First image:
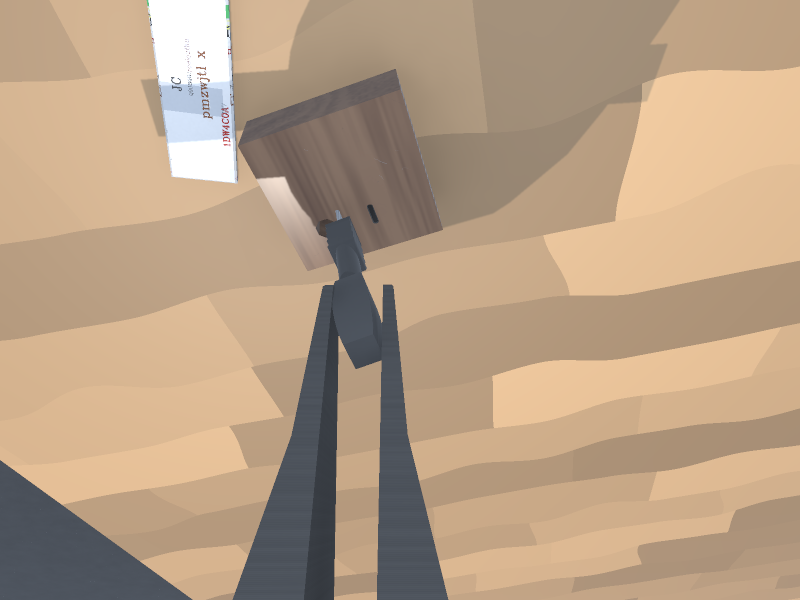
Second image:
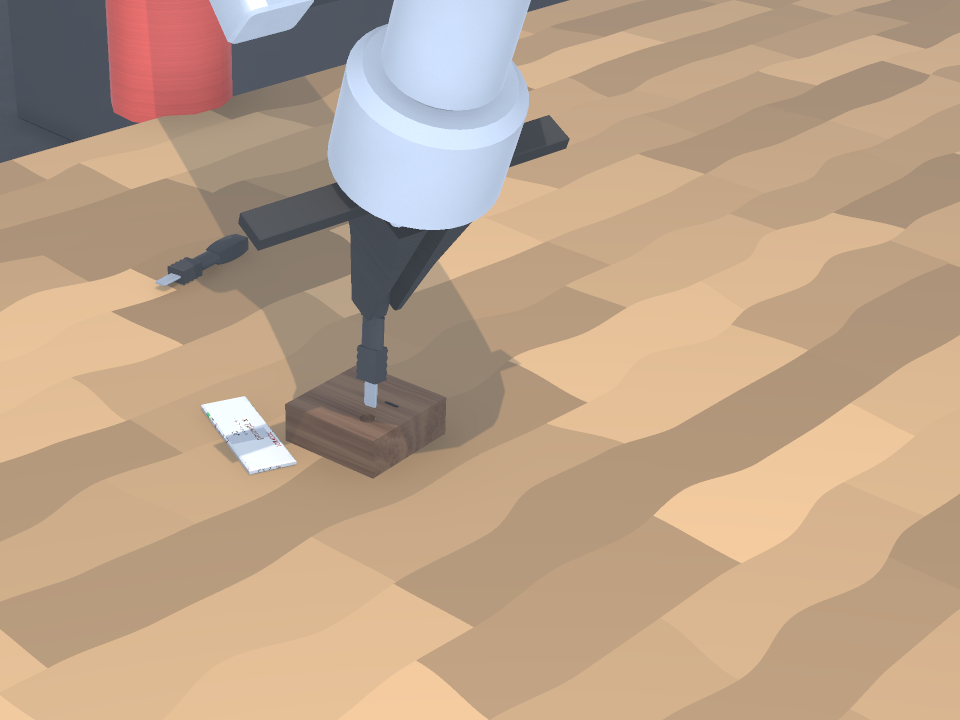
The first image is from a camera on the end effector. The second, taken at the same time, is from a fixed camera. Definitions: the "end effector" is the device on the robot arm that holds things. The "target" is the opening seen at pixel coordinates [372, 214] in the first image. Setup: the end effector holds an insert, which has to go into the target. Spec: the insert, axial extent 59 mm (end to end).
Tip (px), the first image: (340, 217)
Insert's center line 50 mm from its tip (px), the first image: (359, 324)
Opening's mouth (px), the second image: (391, 404)
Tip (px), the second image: (370, 406)
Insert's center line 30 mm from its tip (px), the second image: (373, 331)
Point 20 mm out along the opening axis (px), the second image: (392, 358)
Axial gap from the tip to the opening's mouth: 1.8 mm
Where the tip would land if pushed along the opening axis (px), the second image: (370, 410)
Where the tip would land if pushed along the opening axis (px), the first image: (340, 213)
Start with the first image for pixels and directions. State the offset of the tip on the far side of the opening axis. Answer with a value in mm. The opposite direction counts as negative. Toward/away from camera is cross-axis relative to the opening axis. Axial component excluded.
-0.3
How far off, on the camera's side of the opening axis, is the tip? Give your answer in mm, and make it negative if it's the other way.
0.3
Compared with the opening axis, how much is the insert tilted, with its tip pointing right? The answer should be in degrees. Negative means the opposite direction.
-5
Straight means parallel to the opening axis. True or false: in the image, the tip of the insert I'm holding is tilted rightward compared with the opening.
False
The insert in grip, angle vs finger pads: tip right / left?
Left
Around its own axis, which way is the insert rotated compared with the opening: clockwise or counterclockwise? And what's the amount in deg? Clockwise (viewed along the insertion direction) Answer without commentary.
Clockwise, 1 degree
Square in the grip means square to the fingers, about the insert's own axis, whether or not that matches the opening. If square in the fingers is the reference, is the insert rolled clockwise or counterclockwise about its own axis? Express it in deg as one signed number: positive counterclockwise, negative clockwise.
17
